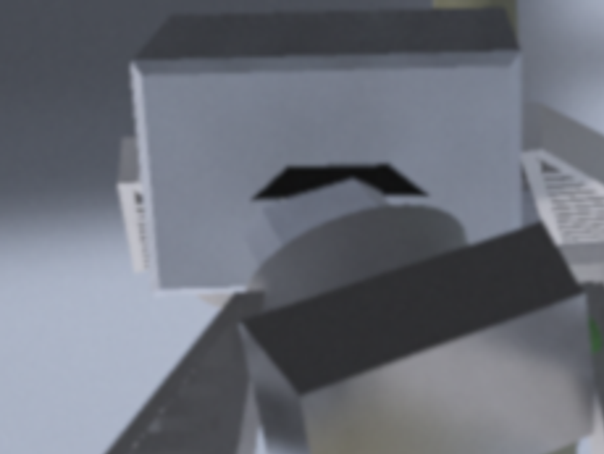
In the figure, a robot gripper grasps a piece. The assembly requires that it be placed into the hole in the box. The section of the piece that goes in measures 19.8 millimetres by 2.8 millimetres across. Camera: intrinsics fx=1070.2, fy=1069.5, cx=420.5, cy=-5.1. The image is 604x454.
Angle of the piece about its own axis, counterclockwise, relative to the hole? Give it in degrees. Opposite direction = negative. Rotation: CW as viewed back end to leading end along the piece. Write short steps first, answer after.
Across its leading end, its midline runs from [245, 221] to [371, 183]
Matched to the hole, that would run from [244, 213] to [372, 190]
So it's rolled about 7° counterclockwise
=> +7
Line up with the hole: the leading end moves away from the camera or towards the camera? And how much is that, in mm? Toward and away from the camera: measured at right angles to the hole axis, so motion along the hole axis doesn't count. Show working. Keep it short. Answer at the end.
Leading end at [309, 201], hole at [338, 181]
Gap along the axis ≈ 5.0 mm
Pushed straight in, it lands at [312, 187]
Its miss has a component of 10.0 px away from the camera
Scale that way ≈ 6.61 px/mm
Offset = 10.0 / 6.61 = 1.5 mm
=> towards, 1.5 mm
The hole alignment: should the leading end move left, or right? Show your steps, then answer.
Leading end at [309, 201], hole at [338, 181]
Gap along the axis ≈ 5.0 mm
Pushed straight in, it lands at [312, 187]
Its miss has a component of 24.5 px left
Scale that way ≈ 7.09 px/mm
Offset = 24.5 / 7.09 = 3.5 mm
=> right
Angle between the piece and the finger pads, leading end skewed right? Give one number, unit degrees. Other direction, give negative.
-21
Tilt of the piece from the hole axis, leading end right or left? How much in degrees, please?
left, 21°
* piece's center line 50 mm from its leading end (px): [455, 409]
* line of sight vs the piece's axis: 29°
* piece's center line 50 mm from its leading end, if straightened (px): [261, 429]
